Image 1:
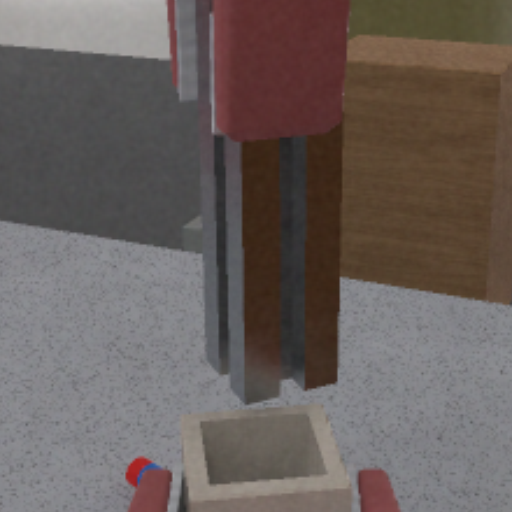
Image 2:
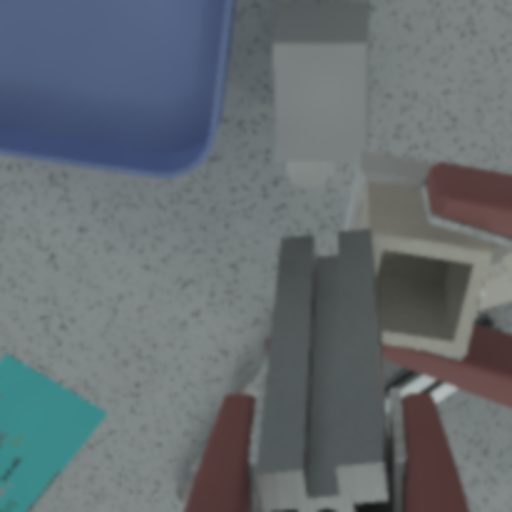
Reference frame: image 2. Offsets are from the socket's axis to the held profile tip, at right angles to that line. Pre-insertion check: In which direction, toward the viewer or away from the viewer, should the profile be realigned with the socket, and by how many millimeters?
Away from the viewer, 7.2 mm
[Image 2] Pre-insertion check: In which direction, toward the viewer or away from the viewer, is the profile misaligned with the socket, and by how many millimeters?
Toward the viewer, 7.2 mm
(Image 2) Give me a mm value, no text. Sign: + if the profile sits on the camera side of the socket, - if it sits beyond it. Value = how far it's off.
7.2
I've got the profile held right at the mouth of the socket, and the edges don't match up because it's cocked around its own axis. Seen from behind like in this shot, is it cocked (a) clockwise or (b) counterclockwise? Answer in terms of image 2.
b
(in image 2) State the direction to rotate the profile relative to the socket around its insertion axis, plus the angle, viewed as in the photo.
clockwise, 17.0°
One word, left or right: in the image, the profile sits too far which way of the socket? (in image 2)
left
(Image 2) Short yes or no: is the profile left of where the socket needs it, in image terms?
Yes
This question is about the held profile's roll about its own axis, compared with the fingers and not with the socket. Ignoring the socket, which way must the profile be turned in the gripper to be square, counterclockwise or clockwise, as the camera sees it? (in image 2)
It must be turned clockwise in the gripper.
